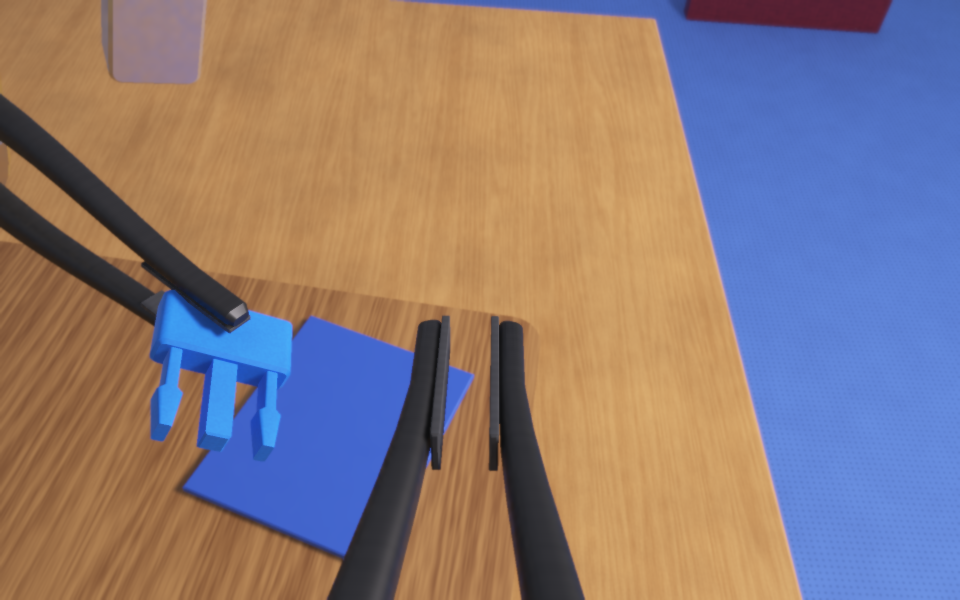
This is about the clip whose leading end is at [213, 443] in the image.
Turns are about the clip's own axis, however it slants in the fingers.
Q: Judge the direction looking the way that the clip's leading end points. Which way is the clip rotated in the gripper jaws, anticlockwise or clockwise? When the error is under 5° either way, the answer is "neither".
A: anticlockwise
